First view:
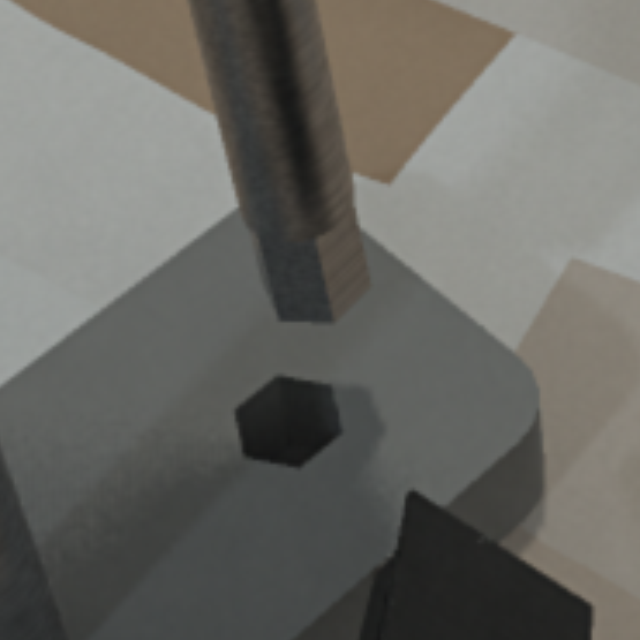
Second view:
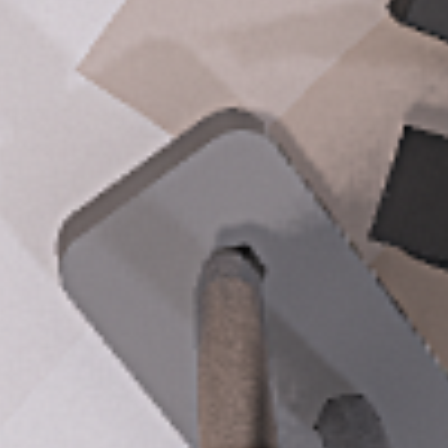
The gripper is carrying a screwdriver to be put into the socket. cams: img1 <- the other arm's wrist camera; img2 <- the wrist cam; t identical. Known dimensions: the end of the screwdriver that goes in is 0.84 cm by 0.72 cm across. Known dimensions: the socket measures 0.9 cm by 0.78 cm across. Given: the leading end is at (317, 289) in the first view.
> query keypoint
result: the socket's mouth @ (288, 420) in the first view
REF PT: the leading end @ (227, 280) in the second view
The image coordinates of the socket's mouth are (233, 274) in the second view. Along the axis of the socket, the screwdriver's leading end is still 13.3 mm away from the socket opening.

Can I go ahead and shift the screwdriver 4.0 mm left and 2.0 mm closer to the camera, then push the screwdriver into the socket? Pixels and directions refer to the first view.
Not yet. Swing the screwdriver's tail end 5 degrees closer to the camera, pivoting on its leading end. Turn it 7 degrees clockwise, as seen from its tail end. Then make that move, and slide it straight in.
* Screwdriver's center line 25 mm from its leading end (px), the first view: (264, 51)
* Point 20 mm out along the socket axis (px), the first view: (257, 267)
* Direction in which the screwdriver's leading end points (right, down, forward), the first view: [0.04, 0.73, 0.68]
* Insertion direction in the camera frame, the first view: [-0.01, 0.68, 0.73]
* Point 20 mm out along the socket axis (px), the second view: (251, 327)
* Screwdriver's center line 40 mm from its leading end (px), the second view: (236, 415)
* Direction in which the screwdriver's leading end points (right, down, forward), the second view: [0.00, -0.45, 0.89]
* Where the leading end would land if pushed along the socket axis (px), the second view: (216, 246)
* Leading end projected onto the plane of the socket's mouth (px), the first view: (335, 389)

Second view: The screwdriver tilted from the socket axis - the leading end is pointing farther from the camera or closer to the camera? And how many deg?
0 degrees
